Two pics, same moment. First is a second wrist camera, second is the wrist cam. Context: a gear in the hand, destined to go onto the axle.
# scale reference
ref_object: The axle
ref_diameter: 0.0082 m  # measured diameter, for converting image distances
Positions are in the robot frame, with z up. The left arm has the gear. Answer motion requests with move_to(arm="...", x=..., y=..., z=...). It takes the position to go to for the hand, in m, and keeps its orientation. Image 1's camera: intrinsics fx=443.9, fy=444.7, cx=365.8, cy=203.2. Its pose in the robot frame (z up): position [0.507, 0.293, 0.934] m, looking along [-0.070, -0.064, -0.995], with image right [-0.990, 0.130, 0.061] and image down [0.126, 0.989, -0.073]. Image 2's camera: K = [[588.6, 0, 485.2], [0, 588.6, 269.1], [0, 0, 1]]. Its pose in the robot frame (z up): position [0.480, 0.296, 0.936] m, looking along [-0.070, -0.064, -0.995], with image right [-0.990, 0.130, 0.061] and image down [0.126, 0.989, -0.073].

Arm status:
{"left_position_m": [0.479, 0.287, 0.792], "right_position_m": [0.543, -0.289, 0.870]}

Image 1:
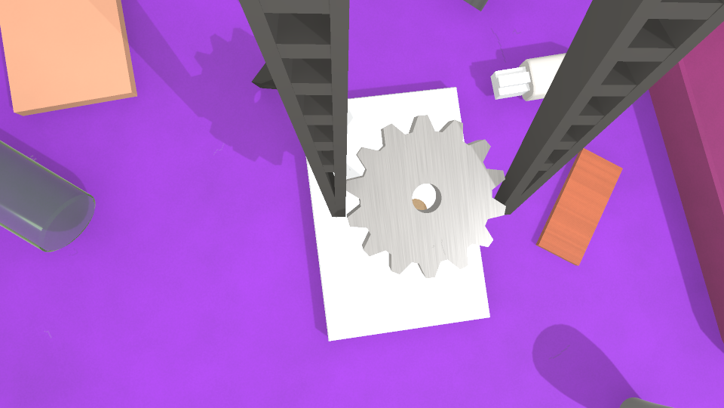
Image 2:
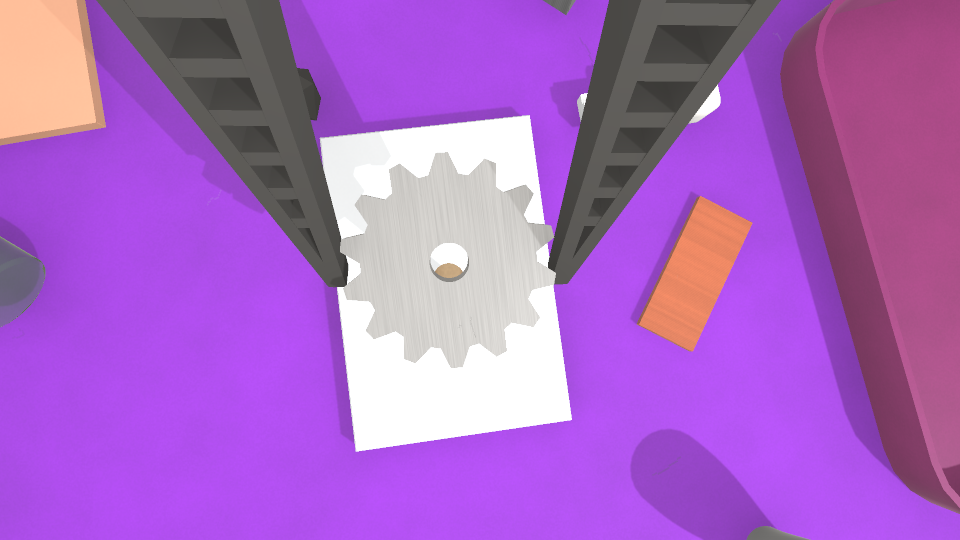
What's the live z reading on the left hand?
0.792 m

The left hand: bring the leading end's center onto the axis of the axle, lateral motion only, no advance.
move_to(arm="left", x=0.480, y=0.291, z=0.792)
